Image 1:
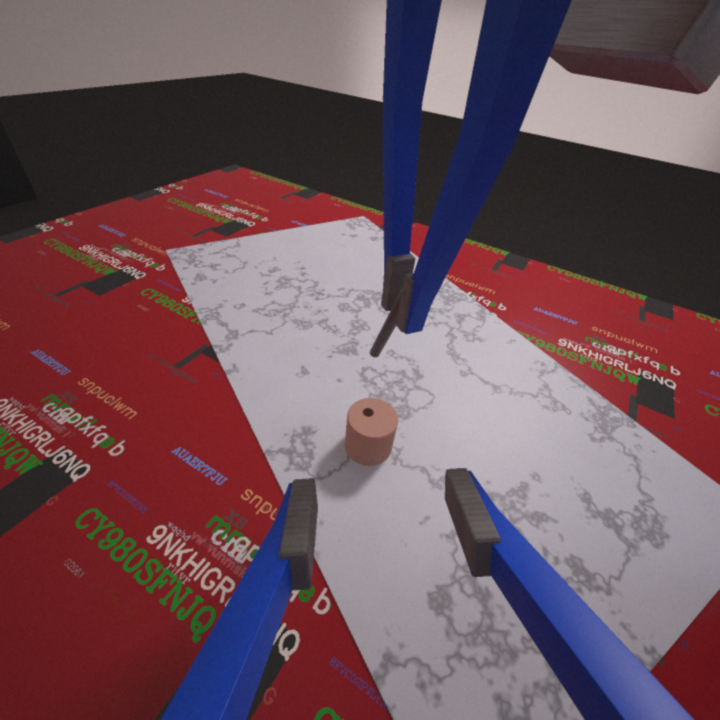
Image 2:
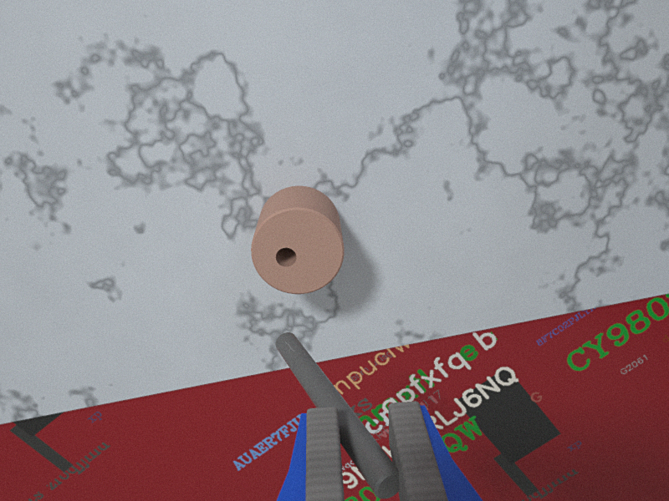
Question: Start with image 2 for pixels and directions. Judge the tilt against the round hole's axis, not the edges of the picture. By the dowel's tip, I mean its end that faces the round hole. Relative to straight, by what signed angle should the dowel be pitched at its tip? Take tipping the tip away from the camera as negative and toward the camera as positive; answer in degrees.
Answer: +3.7°
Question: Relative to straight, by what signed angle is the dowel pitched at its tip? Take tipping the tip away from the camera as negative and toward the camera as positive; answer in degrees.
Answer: -3.7°
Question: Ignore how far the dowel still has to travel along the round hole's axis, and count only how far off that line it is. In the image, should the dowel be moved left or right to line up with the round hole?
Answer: Left
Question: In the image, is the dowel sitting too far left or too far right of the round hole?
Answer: Right
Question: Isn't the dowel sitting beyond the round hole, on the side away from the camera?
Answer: Yes
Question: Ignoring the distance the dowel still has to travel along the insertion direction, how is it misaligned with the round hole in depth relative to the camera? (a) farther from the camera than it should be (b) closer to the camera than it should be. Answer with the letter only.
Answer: a
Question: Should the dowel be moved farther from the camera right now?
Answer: No
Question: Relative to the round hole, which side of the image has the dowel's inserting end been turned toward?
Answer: Left
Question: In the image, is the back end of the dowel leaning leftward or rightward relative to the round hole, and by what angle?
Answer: Rightward, 21.4°
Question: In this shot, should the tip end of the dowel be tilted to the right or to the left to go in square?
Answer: It should be tilted to the right.
